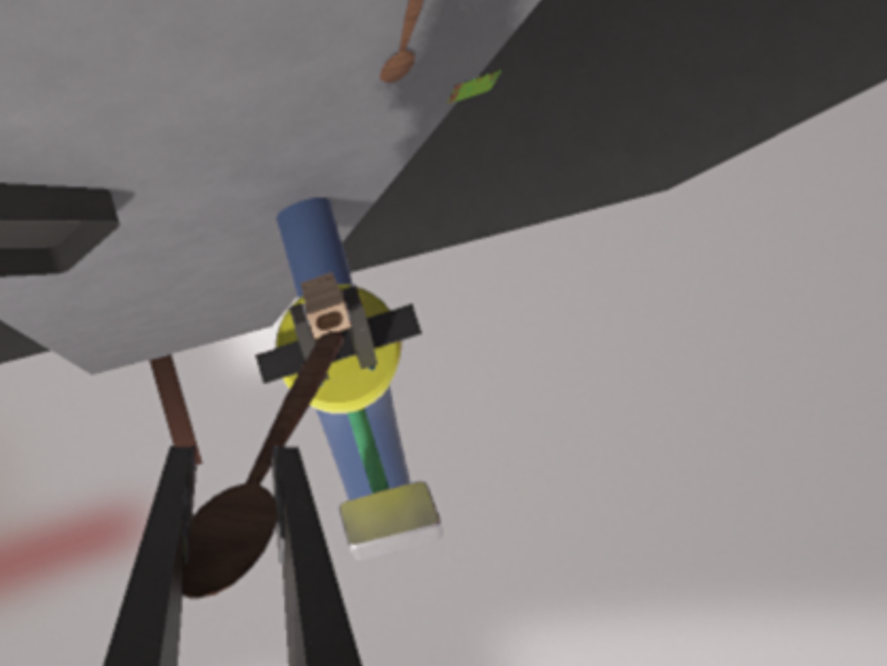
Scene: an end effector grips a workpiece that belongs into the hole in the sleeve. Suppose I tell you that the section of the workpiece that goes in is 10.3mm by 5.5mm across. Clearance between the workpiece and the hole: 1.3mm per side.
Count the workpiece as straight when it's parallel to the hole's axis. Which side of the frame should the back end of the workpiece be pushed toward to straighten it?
Right
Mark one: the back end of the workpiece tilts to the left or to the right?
left
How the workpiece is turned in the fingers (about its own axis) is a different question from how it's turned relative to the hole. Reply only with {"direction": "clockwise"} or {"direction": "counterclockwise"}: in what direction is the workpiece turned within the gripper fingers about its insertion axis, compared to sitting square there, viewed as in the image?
{"direction": "counterclockwise"}
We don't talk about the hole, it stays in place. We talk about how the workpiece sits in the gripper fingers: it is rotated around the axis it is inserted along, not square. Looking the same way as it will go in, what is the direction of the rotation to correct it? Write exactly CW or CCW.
CW
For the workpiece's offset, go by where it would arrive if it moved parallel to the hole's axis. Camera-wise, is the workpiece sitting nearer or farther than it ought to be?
nearer
